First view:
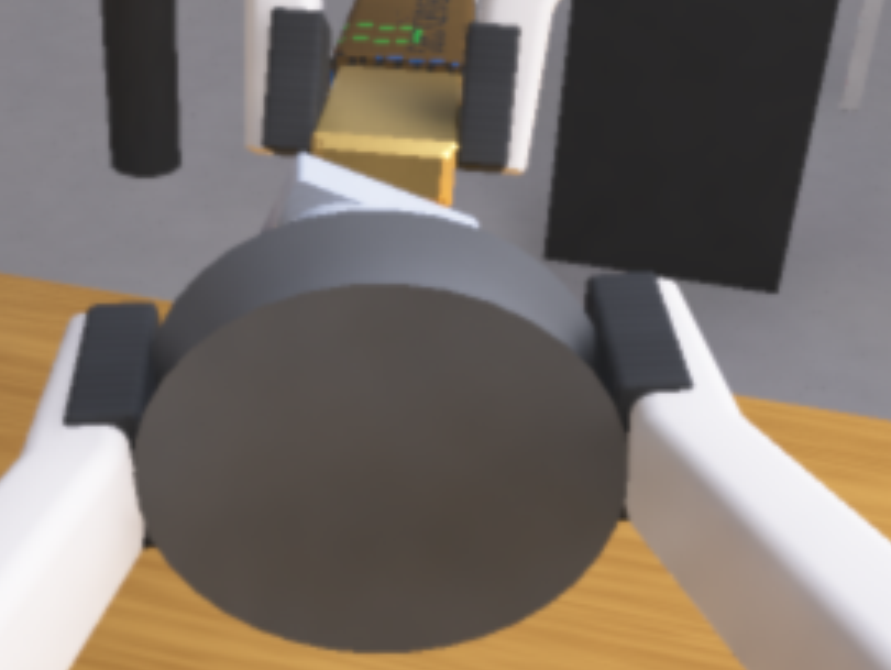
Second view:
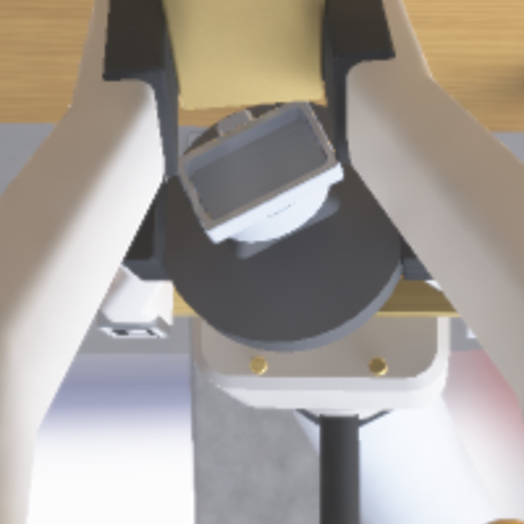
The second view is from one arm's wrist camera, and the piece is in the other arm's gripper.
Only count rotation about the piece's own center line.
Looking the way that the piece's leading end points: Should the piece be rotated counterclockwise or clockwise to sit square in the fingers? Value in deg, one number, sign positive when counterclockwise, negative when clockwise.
27
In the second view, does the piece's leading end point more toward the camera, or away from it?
toward
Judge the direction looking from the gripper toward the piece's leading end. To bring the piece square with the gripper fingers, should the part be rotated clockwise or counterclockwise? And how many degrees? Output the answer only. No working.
counterclockwise, 27 degrees
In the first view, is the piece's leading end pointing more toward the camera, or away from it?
away
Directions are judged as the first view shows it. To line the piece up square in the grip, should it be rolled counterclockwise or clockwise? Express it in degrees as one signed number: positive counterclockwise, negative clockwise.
27
